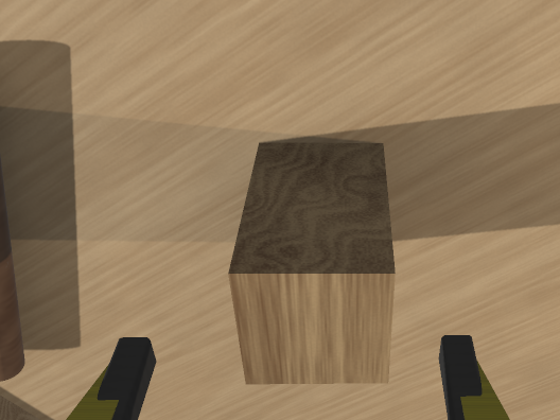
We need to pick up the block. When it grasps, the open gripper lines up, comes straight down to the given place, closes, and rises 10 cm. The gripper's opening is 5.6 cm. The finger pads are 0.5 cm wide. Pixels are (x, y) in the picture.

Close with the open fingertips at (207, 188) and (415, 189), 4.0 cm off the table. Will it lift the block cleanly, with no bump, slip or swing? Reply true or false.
false
